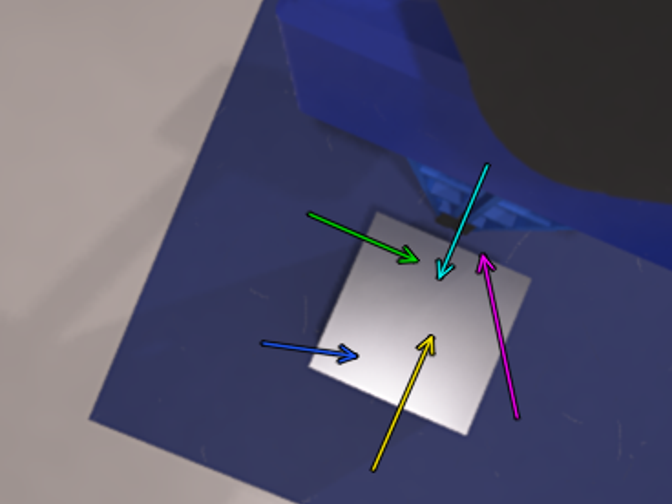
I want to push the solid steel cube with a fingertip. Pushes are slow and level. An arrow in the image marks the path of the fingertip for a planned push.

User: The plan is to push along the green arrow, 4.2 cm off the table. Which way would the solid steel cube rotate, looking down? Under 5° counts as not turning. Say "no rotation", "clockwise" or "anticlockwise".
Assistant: clockwise
